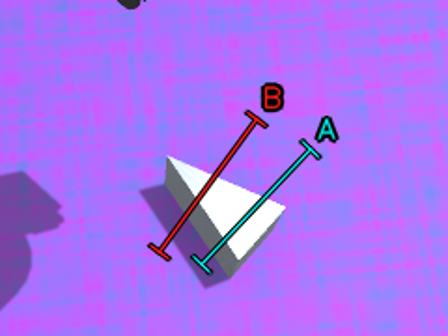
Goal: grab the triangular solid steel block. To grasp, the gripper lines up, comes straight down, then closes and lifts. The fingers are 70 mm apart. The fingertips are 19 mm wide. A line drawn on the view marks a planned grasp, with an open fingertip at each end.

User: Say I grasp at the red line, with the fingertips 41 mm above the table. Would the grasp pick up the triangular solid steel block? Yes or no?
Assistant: No
